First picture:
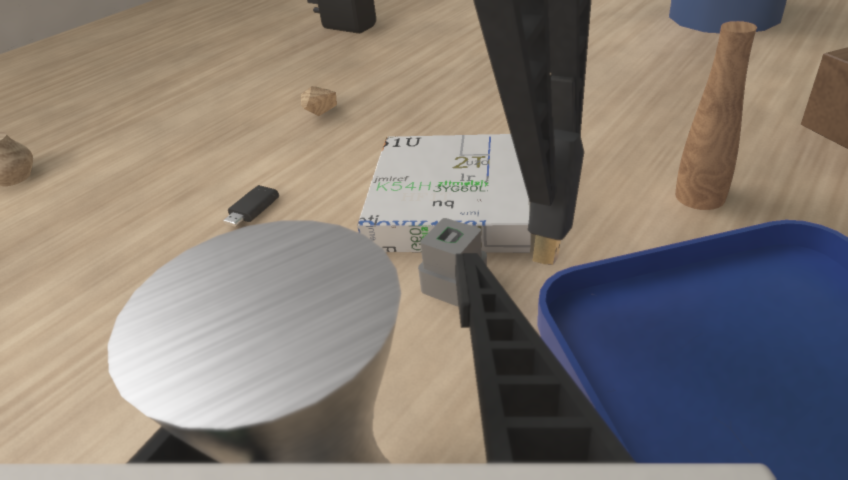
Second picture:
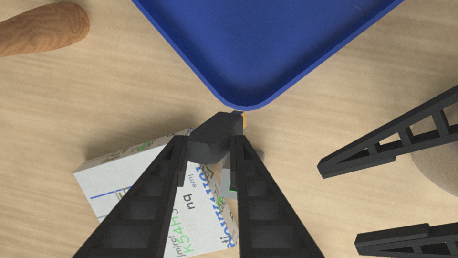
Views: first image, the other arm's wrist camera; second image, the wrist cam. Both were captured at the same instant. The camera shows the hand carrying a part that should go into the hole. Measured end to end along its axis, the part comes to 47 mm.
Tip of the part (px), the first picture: (545, 259)
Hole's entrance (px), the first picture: (450, 235)
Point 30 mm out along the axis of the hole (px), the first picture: (445, 169)
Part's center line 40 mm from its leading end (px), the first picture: (560, 154)
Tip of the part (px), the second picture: (239, 117)
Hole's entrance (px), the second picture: (237, 185)
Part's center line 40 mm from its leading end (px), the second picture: (204, 147)
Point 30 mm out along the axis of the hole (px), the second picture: (226, 216)
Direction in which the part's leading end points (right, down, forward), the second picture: [0.38, -0.32, 0.87]
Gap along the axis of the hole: 0.9 mm
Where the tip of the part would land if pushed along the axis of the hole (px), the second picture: (239, 117)
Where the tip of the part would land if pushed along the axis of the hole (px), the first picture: (545, 261)
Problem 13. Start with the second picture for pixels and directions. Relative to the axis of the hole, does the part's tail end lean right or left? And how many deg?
Left, 11 degrees
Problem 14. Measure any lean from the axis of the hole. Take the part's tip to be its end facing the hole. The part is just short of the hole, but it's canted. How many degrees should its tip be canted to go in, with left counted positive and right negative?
+11°
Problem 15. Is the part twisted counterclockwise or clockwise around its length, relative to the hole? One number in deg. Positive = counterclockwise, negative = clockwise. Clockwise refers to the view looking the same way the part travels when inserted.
4
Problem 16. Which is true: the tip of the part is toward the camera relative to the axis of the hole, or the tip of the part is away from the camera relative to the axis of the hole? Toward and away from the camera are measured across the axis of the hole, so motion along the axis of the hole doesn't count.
Toward
